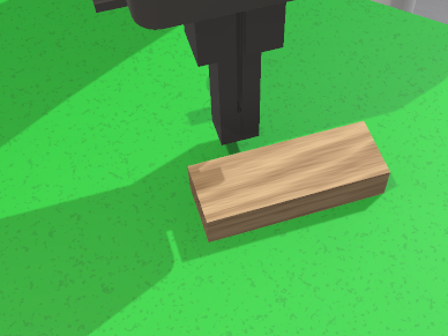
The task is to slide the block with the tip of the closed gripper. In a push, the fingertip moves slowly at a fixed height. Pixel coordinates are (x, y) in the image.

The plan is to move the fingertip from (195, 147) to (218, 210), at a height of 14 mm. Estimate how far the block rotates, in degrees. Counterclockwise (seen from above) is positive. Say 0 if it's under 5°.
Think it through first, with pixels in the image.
In the image, it goes mostly down.
The center of mass is at (288, 180).
The push's line passes left of the center of mass.
Pushing down, left of the center of mass, turns it counterclockwise.
Answer: 32
